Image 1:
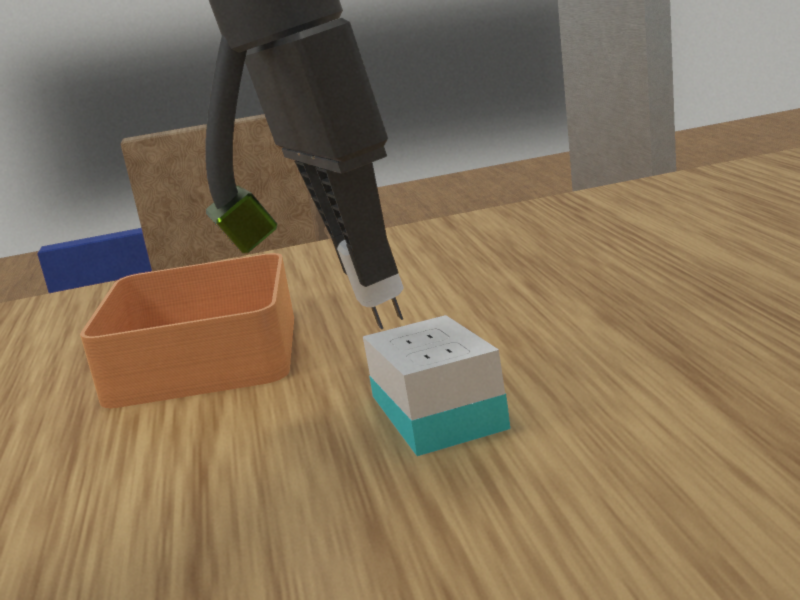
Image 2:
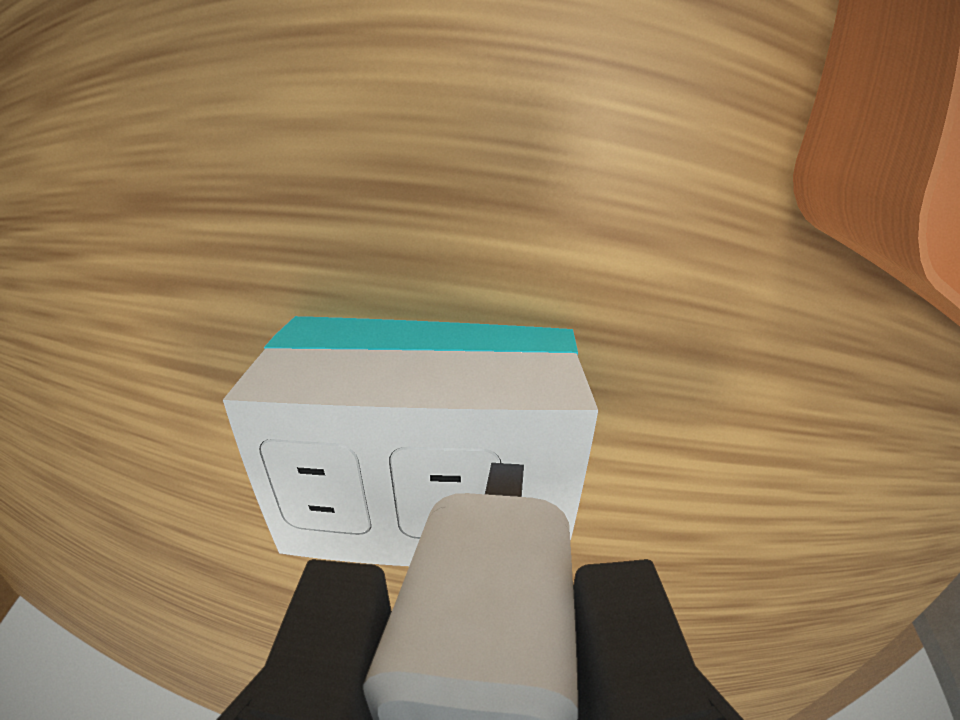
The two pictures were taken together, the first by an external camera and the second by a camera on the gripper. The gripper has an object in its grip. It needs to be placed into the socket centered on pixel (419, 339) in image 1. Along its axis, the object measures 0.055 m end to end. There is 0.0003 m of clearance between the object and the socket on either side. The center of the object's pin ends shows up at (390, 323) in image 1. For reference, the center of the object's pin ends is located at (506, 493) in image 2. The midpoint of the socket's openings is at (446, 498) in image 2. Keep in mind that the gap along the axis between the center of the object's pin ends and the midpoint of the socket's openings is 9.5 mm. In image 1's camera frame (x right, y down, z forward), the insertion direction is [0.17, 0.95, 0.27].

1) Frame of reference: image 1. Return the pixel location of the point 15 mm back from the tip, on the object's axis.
(382, 300)
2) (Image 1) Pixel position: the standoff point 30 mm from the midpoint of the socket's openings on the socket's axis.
(410, 288)
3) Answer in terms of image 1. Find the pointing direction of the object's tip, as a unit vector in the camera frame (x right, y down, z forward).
[0.31, 0.85, 0.42]
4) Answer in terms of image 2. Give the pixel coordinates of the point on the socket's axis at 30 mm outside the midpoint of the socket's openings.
(437, 610)
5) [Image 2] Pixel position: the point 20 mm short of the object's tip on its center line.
(497, 559)
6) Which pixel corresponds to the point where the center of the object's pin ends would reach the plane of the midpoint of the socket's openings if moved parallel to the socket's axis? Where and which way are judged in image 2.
(504, 462)
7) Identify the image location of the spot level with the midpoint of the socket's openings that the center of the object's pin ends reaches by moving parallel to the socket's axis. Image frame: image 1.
(393, 338)
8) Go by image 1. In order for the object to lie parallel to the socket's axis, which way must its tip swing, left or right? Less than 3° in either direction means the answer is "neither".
Left
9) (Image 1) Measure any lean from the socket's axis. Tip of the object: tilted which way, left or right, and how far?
9° to the right
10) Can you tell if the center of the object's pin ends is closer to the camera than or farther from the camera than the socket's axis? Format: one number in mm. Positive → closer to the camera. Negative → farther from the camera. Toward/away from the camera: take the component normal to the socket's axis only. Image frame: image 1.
-9.5
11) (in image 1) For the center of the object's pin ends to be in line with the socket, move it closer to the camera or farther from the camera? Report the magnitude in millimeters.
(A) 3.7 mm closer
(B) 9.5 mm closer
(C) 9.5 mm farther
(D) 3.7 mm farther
B
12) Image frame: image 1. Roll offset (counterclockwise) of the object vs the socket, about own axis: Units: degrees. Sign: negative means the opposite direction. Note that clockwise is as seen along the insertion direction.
1
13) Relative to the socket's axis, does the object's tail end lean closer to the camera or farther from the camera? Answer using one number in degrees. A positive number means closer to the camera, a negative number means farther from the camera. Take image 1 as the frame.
10
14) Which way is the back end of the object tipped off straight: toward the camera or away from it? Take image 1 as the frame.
The back end is tipped toward the camera.
